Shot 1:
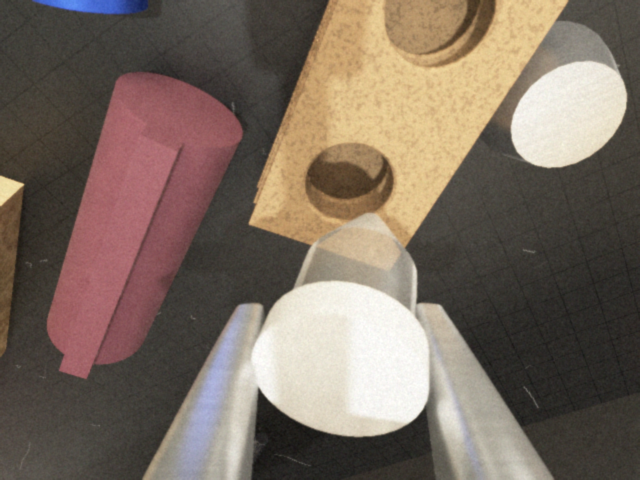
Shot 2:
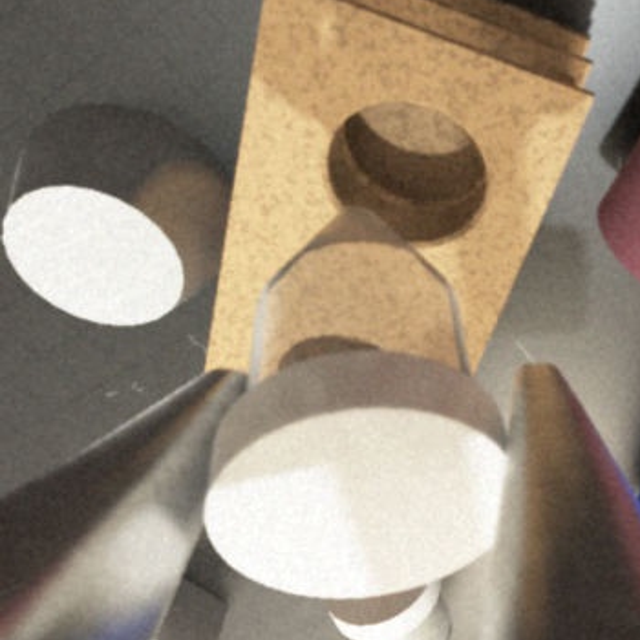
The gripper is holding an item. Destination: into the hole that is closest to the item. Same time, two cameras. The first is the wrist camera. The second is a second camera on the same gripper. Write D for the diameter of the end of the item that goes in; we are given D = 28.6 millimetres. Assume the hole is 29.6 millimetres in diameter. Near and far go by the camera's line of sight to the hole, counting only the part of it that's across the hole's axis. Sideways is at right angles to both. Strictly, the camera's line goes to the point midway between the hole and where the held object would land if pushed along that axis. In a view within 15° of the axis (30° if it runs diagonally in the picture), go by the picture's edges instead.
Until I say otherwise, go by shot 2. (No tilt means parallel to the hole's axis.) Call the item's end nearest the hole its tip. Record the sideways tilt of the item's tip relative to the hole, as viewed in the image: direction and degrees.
Left, 12°
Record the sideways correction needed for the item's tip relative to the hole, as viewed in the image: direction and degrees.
Right, 12°
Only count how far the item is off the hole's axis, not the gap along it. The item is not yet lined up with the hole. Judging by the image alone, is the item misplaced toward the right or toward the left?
Toward the left
